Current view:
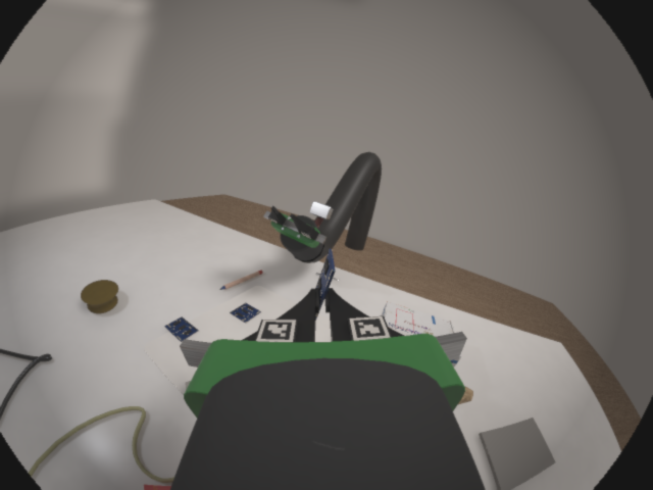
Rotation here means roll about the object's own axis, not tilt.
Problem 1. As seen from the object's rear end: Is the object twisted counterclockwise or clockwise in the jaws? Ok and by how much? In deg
clockwise, 19.5°

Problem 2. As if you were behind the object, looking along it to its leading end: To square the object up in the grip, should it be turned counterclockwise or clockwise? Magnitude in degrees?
counterclockwise, 19.5°

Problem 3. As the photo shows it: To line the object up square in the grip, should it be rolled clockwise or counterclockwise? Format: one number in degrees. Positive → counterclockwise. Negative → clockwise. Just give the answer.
19.5

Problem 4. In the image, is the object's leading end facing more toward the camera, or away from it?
away
